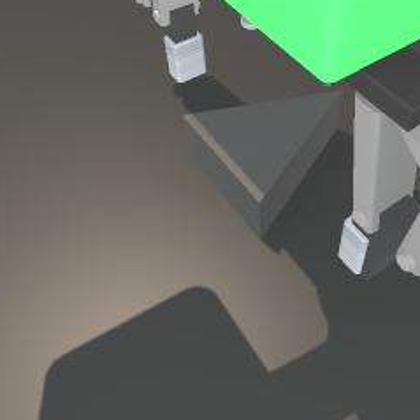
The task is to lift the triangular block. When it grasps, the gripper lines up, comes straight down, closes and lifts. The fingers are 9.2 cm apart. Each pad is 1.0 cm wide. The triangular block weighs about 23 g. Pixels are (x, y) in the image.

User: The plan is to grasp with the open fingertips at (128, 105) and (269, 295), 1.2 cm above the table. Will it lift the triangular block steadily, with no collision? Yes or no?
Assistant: No
